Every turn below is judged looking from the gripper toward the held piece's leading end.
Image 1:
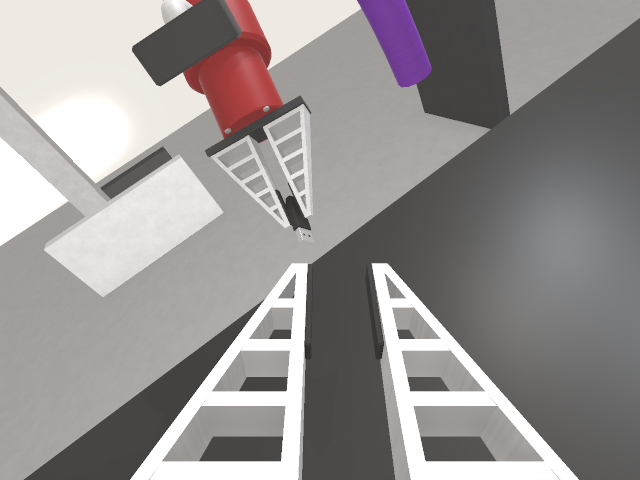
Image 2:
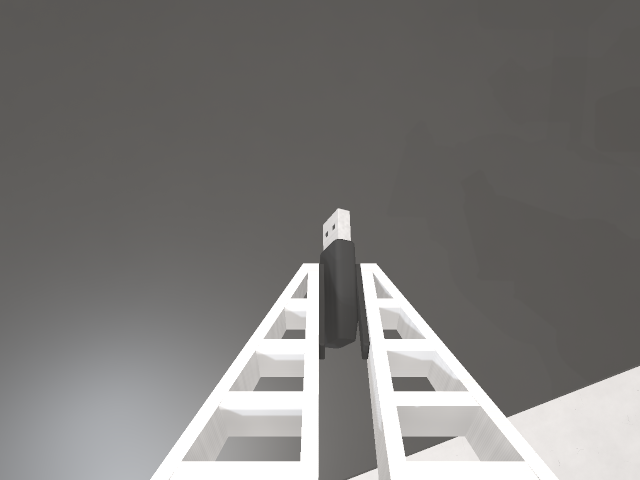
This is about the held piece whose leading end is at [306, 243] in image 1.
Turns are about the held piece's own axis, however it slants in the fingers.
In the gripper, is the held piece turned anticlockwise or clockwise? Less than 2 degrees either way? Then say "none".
Clockwise
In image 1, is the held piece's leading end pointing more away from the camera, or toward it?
Toward
